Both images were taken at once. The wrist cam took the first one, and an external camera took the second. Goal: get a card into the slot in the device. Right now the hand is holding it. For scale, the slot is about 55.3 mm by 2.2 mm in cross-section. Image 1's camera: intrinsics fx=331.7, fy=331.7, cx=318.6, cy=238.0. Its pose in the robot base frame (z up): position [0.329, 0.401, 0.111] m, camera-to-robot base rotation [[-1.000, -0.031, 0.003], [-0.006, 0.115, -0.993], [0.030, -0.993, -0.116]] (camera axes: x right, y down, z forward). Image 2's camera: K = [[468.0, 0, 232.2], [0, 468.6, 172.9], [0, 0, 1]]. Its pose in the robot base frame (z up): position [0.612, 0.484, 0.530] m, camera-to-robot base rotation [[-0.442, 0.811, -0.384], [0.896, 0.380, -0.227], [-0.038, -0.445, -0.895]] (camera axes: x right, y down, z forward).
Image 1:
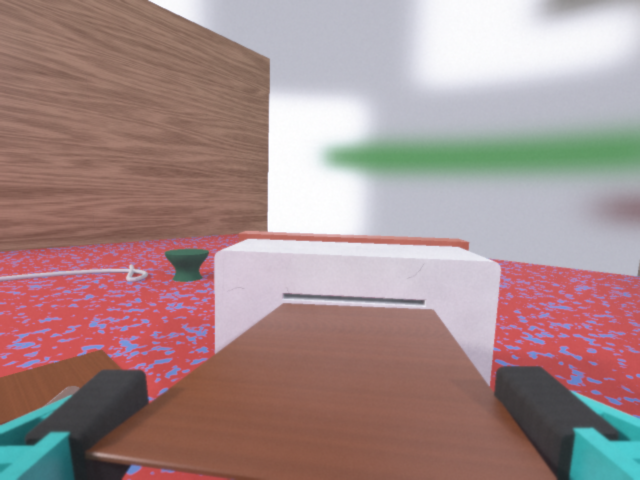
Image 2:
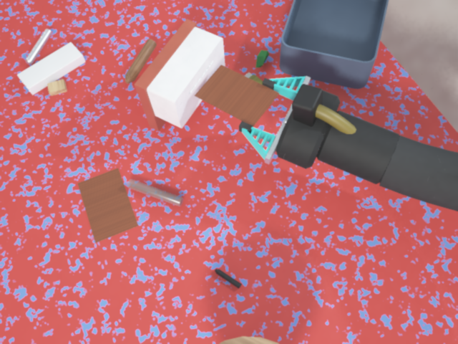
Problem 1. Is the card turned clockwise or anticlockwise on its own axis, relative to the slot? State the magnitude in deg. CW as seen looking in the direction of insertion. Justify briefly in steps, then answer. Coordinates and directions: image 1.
Across its tip, its midline runs from (287, 304) to (429, 310)
Matched to the slot, that would run from (287, 301) to (429, 313)
So it's rolled about 2° anticlockwise
Answer: 2° anticlockwise
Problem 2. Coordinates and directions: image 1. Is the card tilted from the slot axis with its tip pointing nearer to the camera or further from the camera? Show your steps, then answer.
If it were straight, the card would be seen about 18° from end-on
It's seen about 13° from end-on
Its rear end leans 18 - 13 = 5° nearer to the camera, so its tip points further from the camera
Answer: Further
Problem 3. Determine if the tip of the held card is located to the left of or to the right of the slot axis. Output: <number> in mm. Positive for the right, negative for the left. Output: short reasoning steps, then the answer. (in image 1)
Tip at (355, 307), slot at (353, 299)
Gap along the axis ≈ 9.4 mm
Pushed straight in, it lands at (354, 299)
Its miss has a component of 1.5 px to the right
Scale that way ≈ 2.57 px/mm
Offset = 1.5 / 2.57 = 0.6 mm
Answer: 0.6
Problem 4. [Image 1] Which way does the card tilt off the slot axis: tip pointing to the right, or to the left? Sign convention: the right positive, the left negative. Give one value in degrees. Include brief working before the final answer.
Tip at (355, 307)
50 mm back along its center line: (340, 359)
If it were straight, that would be at (365, 382)
The difference has a component of 22.5 px to the left
At about 4.71 px/mm, that's 22.5 / 4.71 = 4.8 mm
Its rear end leans asin(4.8 / 50) = 6° that way, so its tip points to the right
Answer: 6
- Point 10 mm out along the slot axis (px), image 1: (354, 307)
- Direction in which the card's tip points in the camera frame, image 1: [0.17, -0.02, 0.98]
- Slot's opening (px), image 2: (201, 77)
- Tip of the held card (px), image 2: (207, 80)
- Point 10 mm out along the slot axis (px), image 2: (208, 80)
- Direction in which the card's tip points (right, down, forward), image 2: [-0.80, -0.47, 0.37]
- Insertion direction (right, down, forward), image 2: [-0.87, -0.43, 0.25]
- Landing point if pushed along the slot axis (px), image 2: (201, 77)
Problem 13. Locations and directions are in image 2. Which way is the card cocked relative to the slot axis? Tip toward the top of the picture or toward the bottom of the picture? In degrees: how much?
3° up
